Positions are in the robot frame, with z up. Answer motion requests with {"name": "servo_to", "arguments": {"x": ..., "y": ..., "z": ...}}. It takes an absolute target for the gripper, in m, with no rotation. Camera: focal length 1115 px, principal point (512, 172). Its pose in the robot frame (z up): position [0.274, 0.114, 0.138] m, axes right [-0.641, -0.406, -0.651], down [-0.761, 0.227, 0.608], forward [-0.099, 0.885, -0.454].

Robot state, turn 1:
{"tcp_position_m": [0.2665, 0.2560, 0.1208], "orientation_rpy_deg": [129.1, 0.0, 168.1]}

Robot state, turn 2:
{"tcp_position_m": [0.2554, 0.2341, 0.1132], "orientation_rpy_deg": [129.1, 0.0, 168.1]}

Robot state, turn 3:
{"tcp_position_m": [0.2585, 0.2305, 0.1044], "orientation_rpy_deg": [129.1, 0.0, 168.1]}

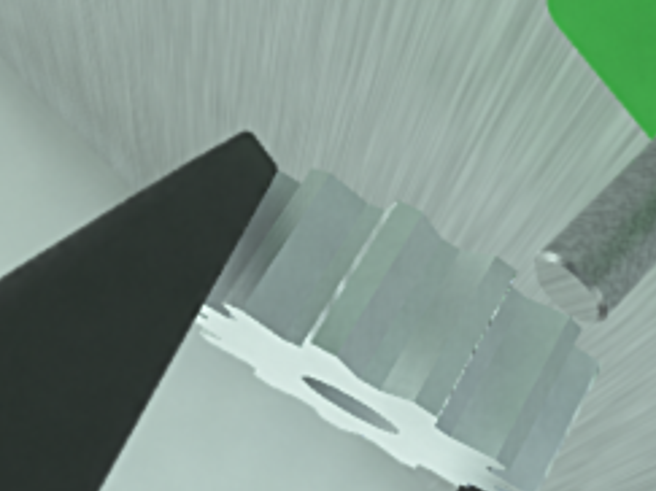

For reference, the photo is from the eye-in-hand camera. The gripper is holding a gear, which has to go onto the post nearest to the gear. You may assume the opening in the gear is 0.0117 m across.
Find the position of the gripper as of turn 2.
[0.2554, 0.2341, 0.1132]
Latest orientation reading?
[129.1, 0.0, 168.1]
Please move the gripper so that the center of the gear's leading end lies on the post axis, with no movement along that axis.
{"name": "servo_to", "arguments": {"x": 0.2445, "y": 0.2377, "z": 0.1044}}
